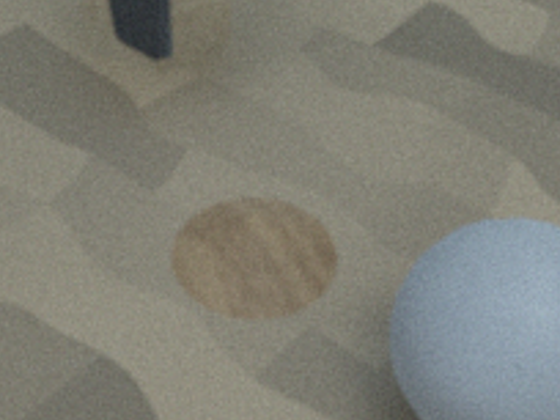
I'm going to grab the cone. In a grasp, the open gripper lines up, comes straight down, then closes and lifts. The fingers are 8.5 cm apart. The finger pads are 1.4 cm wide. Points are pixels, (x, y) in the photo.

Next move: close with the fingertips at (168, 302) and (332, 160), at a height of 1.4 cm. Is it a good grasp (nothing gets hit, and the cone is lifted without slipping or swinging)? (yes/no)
no
